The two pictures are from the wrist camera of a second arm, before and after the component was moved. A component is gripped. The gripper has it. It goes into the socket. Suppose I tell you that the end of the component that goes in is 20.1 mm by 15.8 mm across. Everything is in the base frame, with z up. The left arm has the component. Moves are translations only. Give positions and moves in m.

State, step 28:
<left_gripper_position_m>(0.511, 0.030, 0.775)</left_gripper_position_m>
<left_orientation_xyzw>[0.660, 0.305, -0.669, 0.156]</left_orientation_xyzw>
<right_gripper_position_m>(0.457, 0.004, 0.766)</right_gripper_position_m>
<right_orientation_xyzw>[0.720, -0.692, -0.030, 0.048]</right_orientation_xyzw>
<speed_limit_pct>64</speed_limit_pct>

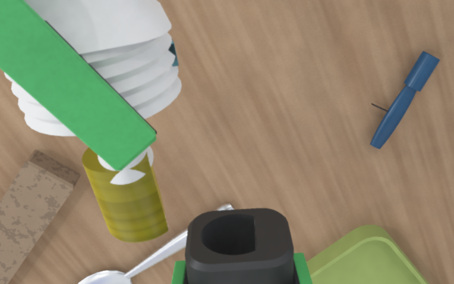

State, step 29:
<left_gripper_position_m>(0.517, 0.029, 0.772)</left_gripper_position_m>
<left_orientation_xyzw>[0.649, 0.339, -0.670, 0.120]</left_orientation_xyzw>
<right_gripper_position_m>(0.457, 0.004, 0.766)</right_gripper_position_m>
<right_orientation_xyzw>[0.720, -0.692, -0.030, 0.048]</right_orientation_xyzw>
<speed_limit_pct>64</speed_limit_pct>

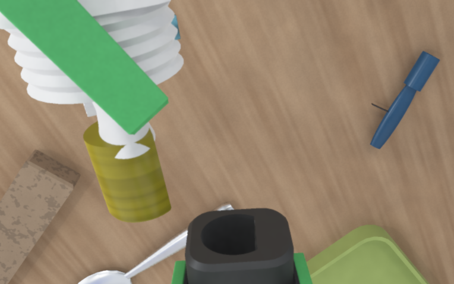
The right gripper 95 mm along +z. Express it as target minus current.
(0.000, 0.000, 0.095)
